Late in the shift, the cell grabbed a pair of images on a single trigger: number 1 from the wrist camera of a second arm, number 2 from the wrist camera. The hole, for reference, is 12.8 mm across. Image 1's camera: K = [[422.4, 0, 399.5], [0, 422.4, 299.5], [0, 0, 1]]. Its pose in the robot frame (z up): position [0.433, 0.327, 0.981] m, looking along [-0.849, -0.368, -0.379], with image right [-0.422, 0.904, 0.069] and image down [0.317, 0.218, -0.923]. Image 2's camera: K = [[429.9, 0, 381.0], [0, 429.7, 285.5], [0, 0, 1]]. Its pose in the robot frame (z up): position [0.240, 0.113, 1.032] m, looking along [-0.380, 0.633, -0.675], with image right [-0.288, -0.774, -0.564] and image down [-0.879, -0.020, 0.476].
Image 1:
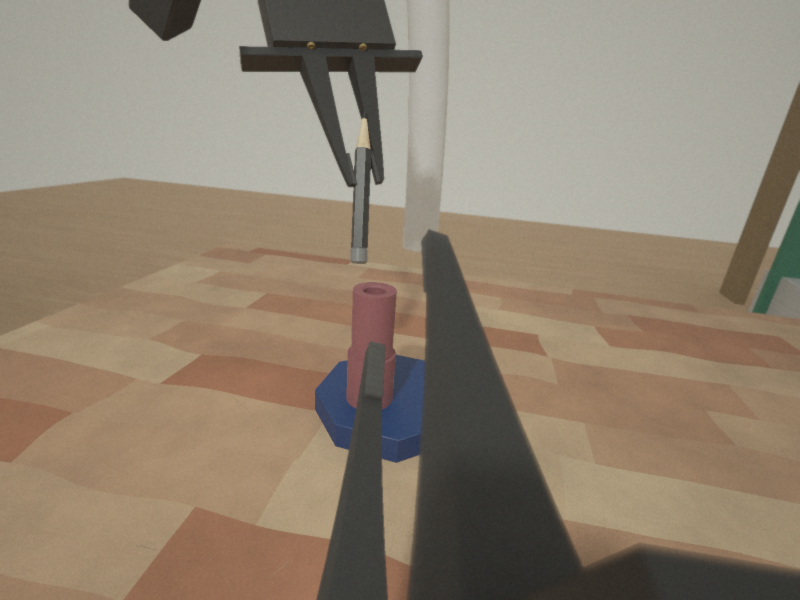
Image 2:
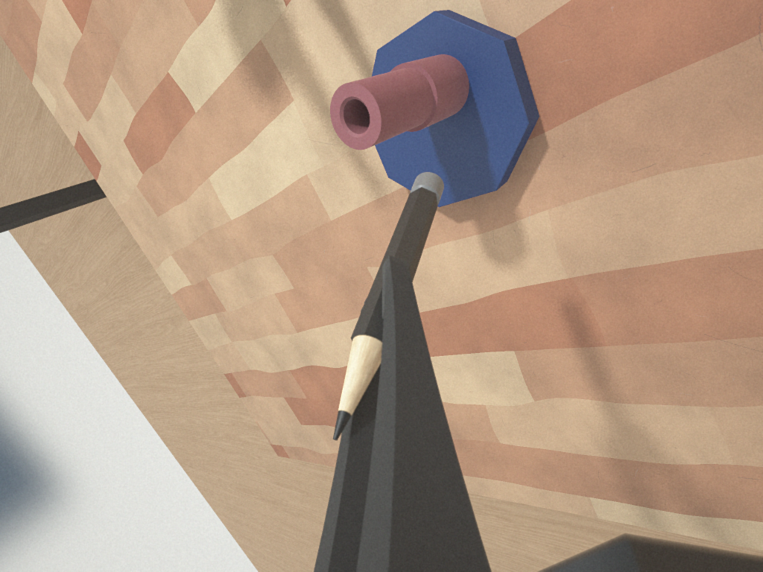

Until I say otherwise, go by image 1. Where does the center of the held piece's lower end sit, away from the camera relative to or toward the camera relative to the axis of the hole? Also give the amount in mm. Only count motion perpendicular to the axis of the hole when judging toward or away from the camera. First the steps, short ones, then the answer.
Image 1: leading end at (358, 263), hole at (374, 289)
Image 2: leading end at (429, 183), hole at (354, 117)
Let g be the gap along the axis, d the offset away from image 1's camera, and s the offset to the right in image 1
s ≈ -10.2 mm
In image 1 it looks 16.2 mm out along the axis: 0.93 g + 0.36 d + 0.01 s = 16.2
In image 2 it looks 29.4 mm across the axis (down is positive): 0.89 d + 0.45 s = 29.4
Solving: g = 2.7 mm, d = 38.2 mm
Answer: 38.2 mm away

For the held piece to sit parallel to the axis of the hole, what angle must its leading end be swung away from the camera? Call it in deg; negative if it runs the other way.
+22
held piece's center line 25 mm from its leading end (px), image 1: (360, 223)
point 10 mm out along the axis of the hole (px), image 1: (375, 272)
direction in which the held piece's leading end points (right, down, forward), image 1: [-0.04, 1.00, 0.00]
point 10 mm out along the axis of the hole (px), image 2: (338, 123)
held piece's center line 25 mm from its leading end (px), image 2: (413, 228)
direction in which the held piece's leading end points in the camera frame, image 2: [0.29, -0.74, 0.61]
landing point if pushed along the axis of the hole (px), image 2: (433, 180)
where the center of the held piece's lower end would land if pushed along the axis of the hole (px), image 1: (358, 267)
